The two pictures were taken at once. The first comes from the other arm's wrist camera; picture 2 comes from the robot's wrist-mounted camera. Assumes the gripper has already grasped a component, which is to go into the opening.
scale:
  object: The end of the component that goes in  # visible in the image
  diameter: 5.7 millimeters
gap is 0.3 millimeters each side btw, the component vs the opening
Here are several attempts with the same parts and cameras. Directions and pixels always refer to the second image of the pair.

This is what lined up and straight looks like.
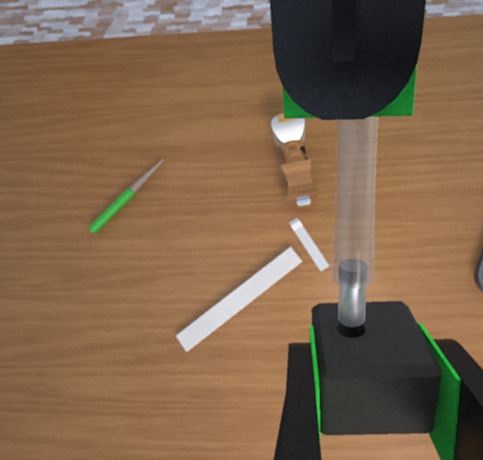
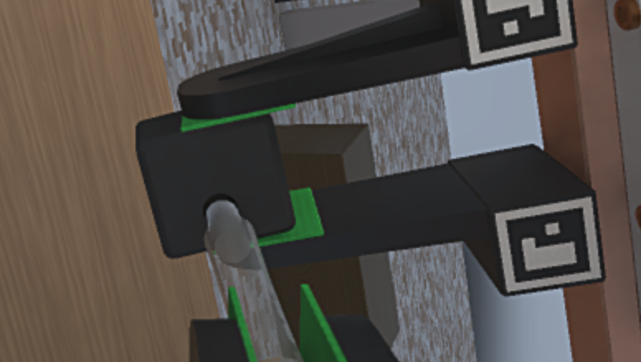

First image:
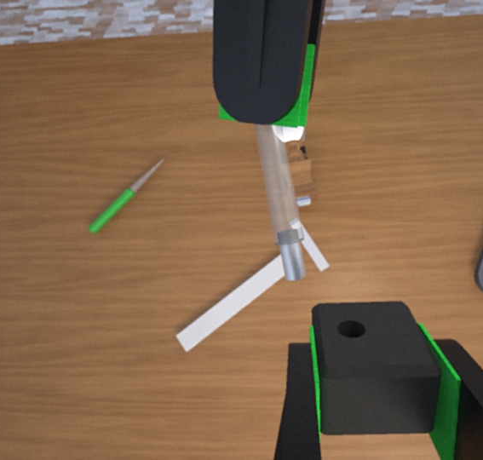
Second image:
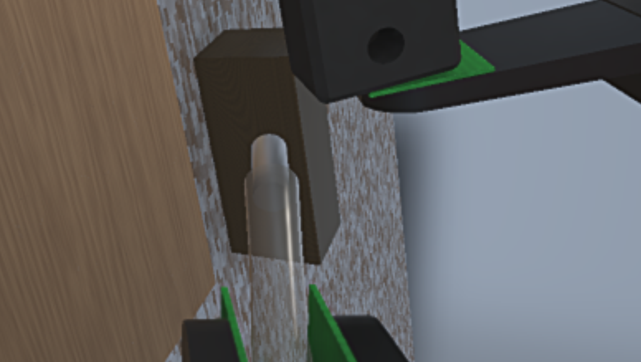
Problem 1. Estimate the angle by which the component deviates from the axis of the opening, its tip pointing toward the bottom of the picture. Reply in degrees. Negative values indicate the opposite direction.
-12

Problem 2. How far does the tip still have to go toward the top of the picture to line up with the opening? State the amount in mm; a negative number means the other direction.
+17

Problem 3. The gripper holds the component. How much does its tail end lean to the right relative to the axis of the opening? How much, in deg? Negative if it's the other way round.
-12

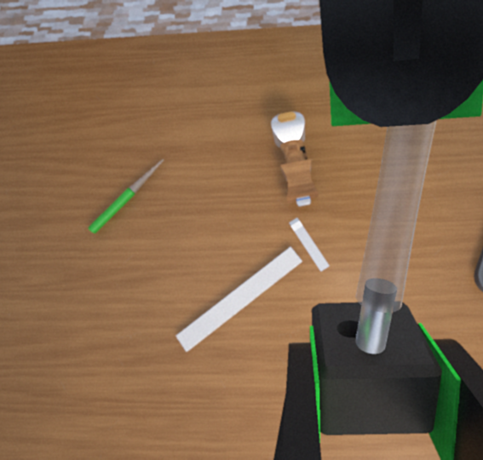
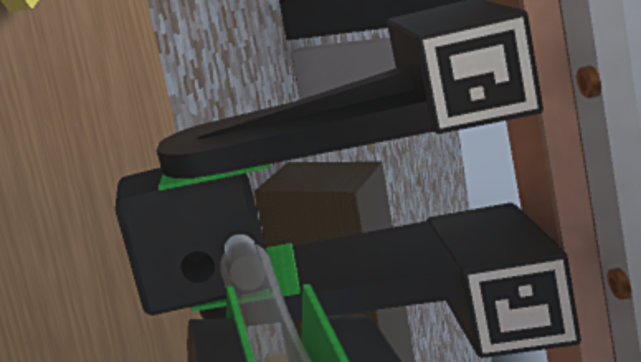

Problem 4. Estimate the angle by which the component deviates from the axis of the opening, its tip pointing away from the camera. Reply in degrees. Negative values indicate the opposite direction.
+6

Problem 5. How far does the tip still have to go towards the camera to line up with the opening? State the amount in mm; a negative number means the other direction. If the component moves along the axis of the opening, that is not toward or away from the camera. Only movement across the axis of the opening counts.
-2

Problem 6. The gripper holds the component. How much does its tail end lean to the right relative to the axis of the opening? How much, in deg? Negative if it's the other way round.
-1
